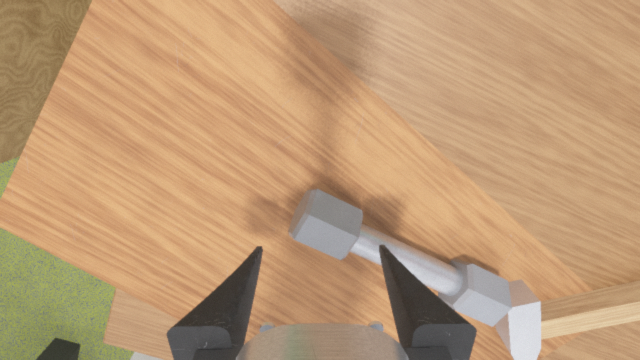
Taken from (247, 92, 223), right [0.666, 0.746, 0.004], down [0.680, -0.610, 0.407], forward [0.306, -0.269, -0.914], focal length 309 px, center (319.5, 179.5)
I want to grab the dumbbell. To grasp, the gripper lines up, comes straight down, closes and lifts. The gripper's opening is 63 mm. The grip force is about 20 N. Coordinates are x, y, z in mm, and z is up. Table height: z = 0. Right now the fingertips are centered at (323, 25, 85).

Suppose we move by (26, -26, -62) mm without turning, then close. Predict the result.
A finger hits the dumbbell on the way in.

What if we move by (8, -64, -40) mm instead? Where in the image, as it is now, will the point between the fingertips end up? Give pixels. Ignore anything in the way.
(261, 269)

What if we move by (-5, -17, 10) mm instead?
(290, 272)

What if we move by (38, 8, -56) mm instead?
(362, 227)

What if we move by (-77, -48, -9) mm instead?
(157, 200)

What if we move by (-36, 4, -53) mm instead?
(289, 162)

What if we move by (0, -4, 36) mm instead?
(314, 302)

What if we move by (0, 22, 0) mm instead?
(352, 224)

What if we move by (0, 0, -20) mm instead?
(320, 227)
